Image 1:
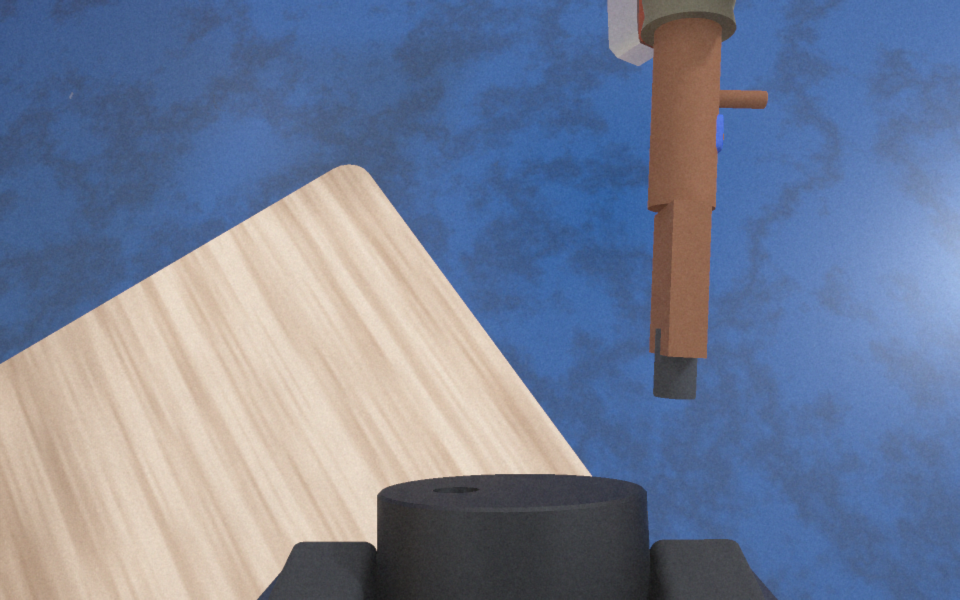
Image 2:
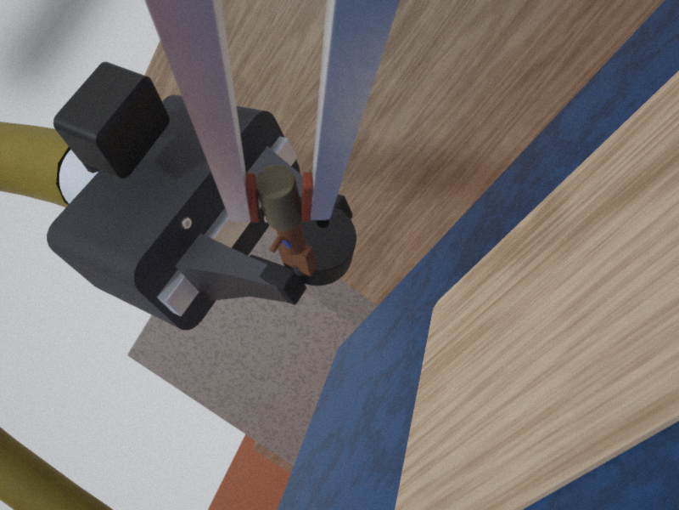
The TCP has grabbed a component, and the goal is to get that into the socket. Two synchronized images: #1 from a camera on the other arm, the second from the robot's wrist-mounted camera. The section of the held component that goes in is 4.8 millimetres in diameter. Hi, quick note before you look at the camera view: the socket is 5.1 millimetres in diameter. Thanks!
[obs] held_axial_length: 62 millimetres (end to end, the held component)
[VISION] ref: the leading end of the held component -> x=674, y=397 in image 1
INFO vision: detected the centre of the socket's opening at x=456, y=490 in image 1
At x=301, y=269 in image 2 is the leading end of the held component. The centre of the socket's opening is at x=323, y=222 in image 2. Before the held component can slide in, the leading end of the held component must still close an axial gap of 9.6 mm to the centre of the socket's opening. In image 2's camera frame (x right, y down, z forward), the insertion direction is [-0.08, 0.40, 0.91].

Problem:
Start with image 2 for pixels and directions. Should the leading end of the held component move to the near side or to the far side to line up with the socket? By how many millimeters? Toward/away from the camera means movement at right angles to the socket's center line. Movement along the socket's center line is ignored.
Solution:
far side, 24.8 mm

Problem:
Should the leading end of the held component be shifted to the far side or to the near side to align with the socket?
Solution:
far side

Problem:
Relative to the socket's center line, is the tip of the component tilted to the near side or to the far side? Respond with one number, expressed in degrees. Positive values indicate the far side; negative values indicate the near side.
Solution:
1
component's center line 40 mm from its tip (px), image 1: x=686, y=59
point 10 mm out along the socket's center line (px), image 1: x=455, y=397
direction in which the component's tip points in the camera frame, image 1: [-0.05, 1.00, -0.04]
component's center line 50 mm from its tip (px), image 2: x=281, y=203
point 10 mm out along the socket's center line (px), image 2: x=324, y=210
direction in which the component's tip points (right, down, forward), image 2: [0.05, 0.39, 0.92]
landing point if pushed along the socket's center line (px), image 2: x=300, y=279
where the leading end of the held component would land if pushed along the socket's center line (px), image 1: x=679, y=482

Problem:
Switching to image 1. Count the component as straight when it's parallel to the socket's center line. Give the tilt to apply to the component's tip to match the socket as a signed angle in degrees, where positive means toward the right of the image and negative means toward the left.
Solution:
+4°
